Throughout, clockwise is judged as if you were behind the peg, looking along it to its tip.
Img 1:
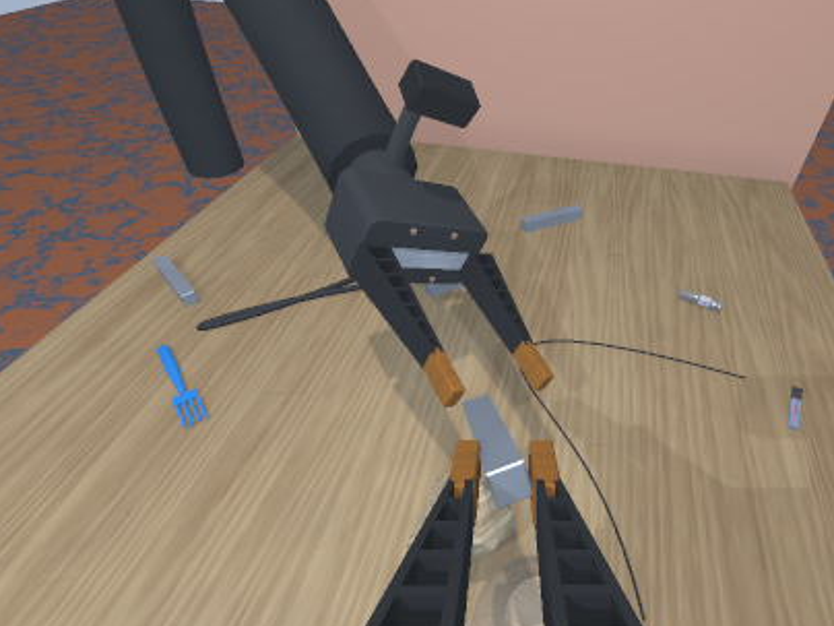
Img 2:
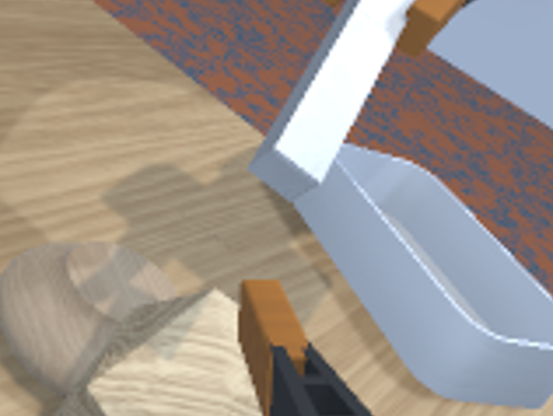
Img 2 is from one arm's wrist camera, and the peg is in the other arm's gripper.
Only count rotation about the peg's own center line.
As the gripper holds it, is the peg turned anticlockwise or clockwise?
anticlockwise
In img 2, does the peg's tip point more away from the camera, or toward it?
toward
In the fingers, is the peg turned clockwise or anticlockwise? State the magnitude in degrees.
anticlockwise, 17.5 degrees
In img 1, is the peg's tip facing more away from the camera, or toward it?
away
